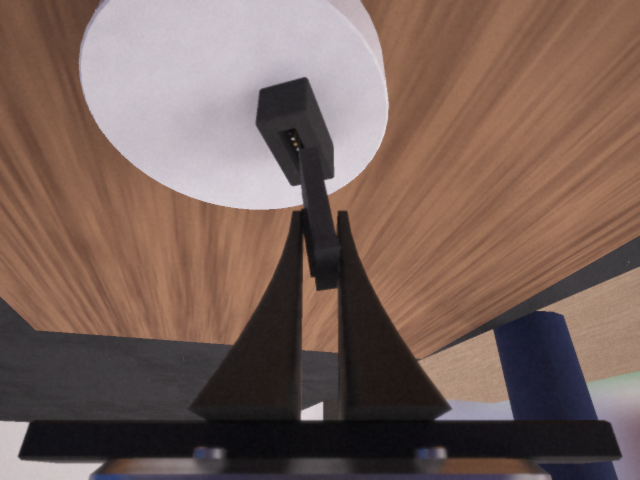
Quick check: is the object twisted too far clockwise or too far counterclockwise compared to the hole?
clockwise
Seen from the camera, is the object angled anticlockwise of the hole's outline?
No
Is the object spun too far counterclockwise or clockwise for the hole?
Clockwise
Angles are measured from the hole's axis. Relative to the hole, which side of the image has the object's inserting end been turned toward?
Left
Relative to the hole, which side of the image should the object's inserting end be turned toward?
Right
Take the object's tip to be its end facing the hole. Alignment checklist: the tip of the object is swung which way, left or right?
left
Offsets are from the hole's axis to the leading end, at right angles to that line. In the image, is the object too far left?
No
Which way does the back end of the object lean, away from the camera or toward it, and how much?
Toward the camera, 2 degrees.
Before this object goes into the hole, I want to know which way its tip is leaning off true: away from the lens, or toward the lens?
Away from the lens
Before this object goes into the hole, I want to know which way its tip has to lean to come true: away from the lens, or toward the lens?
Toward the lens
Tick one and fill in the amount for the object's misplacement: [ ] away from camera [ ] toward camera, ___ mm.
Toward camera, 1.1 mm
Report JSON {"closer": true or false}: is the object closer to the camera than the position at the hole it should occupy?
{"closer": true}
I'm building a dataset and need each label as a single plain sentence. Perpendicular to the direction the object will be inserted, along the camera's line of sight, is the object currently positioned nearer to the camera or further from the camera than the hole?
It is positioned nearer to the camera.
